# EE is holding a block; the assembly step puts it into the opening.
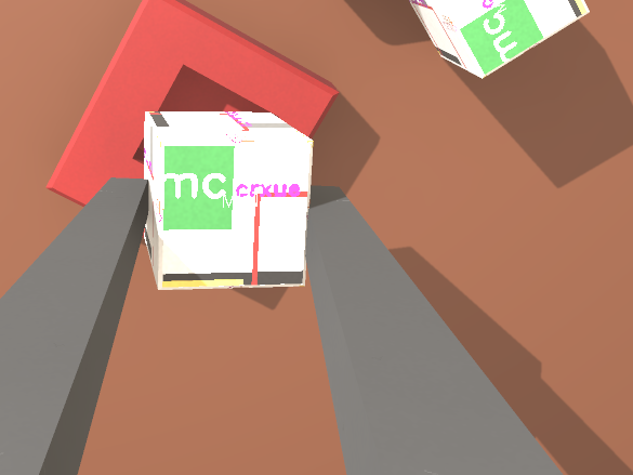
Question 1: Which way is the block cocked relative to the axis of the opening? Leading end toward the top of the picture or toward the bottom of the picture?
down
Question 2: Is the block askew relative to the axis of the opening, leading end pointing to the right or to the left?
left
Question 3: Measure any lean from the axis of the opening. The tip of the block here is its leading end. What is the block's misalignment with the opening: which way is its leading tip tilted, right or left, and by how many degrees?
Left, 8 degrees
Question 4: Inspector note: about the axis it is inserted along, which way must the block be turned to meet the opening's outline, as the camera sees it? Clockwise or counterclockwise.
clockwise
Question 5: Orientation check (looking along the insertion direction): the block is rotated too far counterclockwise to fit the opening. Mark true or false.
True
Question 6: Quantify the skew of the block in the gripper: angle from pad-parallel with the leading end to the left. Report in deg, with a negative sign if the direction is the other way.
10
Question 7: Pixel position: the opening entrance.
(205, 137)
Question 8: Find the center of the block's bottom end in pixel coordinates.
(205, 173)
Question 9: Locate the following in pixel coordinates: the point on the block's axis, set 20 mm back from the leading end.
(221, 196)
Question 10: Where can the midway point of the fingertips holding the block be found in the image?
(224, 198)
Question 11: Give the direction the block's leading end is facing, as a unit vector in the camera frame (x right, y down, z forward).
[-0.16, -0.24, 0.96]
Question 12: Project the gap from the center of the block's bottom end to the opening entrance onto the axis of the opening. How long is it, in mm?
Hard to tell from nearly end-on: probably 15 to 36 mm. A side view would help.
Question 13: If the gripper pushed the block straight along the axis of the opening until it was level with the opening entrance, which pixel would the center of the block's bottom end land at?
(206, 138)
